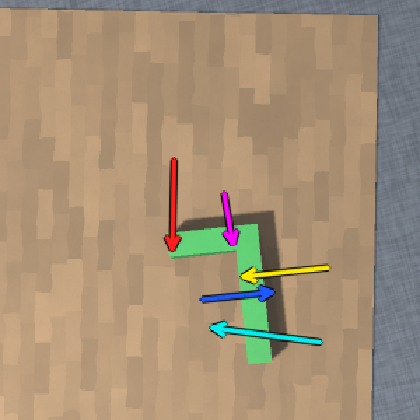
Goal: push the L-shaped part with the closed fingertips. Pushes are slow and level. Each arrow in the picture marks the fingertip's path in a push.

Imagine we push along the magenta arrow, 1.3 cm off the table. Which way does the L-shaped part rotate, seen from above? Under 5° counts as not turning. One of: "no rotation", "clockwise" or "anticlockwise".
no rotation
